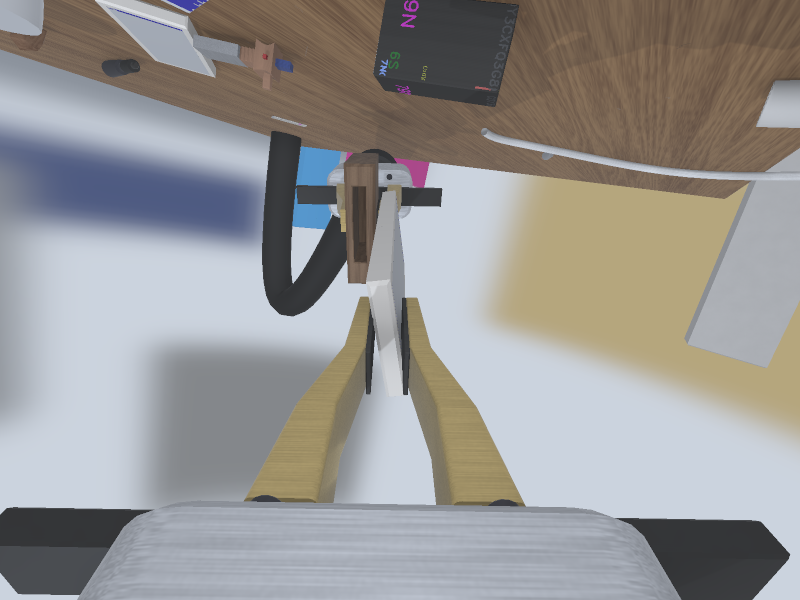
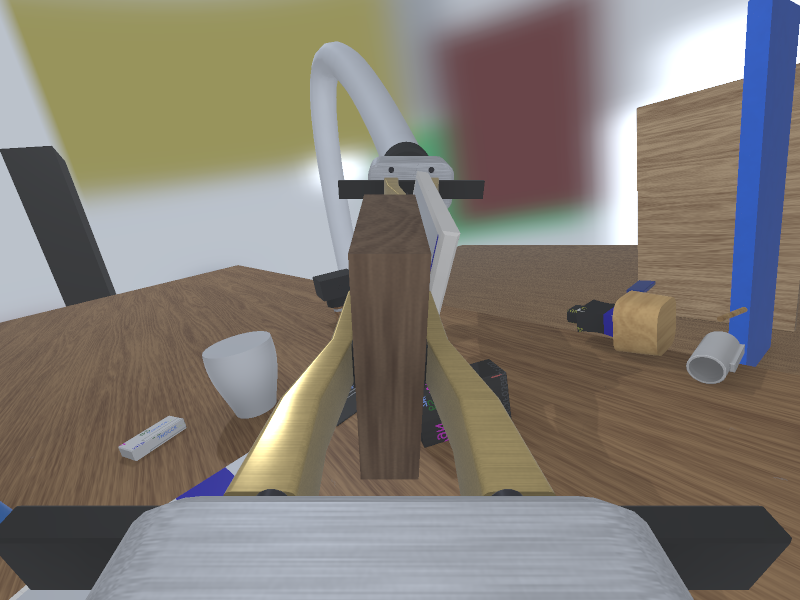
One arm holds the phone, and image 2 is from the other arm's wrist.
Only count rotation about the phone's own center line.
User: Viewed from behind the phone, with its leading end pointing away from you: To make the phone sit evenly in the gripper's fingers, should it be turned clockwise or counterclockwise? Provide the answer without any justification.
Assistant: clockwise
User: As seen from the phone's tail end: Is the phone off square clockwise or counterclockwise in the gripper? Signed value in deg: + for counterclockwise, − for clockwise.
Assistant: 8
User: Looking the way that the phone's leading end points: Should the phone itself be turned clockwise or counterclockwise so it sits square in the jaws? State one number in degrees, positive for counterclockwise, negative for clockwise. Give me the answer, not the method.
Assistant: -8
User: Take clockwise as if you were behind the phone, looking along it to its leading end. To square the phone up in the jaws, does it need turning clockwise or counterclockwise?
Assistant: clockwise
